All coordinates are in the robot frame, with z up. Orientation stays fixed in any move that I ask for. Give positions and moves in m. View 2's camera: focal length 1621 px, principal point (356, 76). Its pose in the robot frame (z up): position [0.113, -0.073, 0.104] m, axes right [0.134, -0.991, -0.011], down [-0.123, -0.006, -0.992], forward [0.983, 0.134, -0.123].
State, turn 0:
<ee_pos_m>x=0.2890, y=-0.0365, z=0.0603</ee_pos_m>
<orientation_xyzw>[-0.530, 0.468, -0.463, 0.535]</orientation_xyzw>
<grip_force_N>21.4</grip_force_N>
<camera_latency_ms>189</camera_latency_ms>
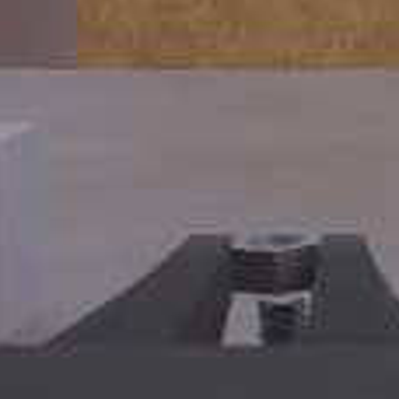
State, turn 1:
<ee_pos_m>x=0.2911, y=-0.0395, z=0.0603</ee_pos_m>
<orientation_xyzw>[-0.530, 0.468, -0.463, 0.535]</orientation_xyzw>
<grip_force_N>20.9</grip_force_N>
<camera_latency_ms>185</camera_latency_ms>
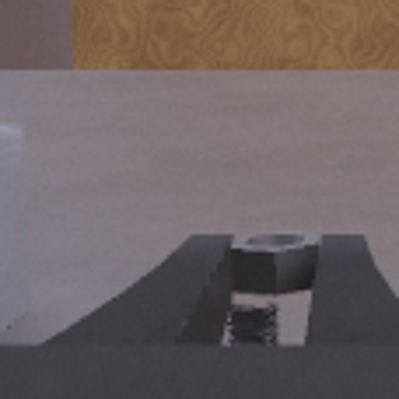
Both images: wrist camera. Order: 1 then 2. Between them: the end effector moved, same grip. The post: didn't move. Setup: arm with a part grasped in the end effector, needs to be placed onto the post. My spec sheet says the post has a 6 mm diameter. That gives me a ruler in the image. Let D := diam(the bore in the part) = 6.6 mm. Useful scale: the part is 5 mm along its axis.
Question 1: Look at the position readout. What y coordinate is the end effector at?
-0.0395
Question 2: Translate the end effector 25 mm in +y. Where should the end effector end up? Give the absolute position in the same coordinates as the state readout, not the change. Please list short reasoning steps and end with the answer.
Now at x=0.2911, y=-0.0395, z=0.0603
Move by x=0.0000, y=0.0250, z=0.0000
x: 0.2911 + 0.0000 = 0.2911
y: -0.0395 + 0.0250 = -0.0145
z: 0.0603 + 0.0000 = 0.0603
=> x=0.2911, y=-0.0145, z=0.0603
